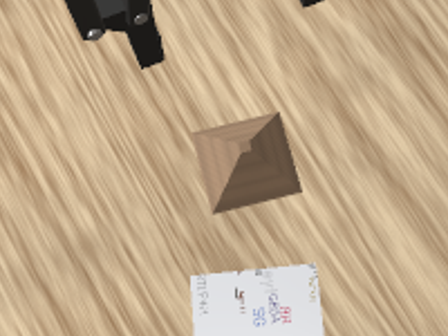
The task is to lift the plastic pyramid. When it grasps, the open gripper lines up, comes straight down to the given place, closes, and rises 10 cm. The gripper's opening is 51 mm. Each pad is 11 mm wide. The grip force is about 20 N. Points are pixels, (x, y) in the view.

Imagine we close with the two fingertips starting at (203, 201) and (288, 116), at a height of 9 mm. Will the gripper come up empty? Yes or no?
Yes
